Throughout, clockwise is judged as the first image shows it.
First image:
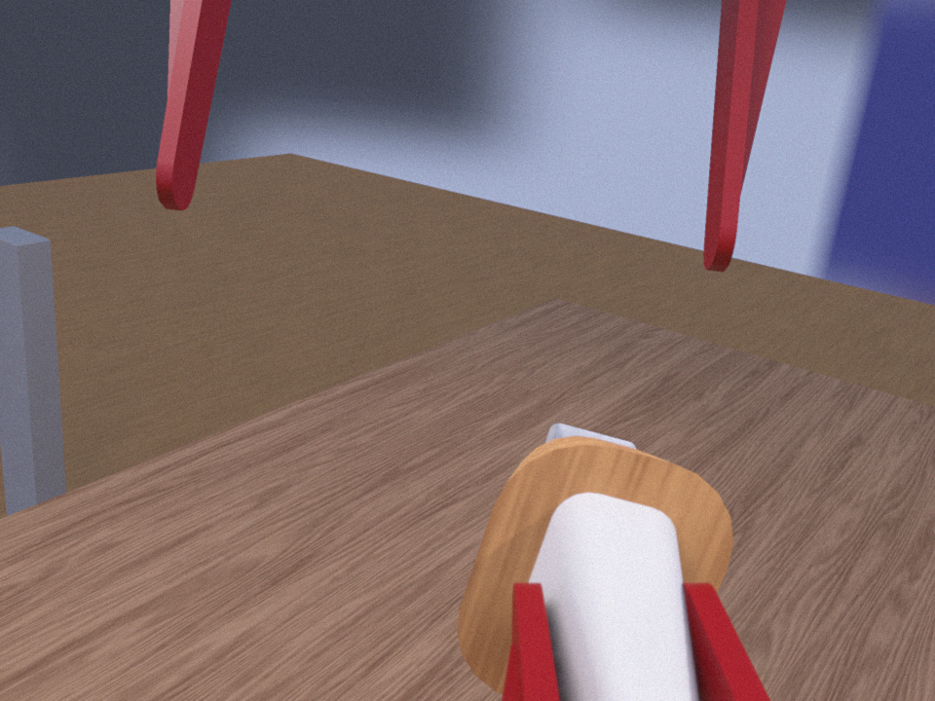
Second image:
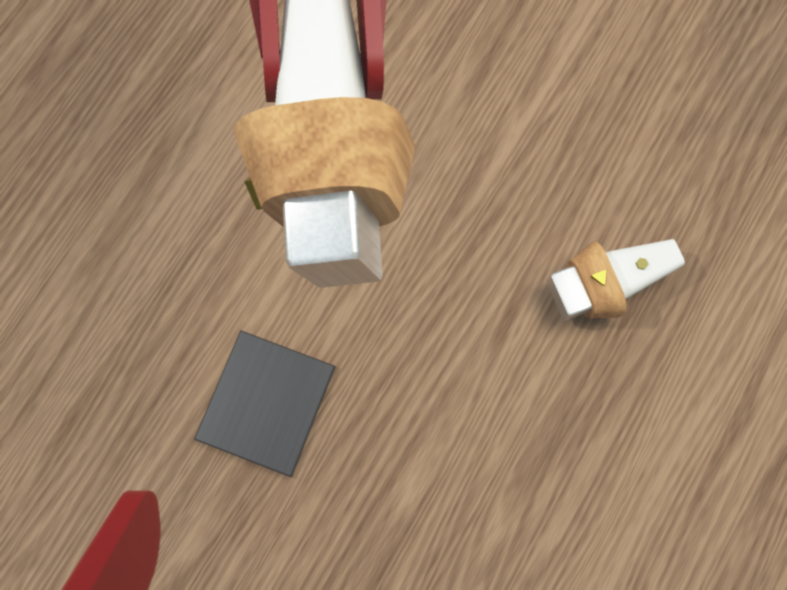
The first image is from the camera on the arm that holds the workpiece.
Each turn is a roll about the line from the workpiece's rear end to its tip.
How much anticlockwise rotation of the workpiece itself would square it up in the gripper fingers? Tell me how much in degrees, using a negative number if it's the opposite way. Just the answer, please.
16
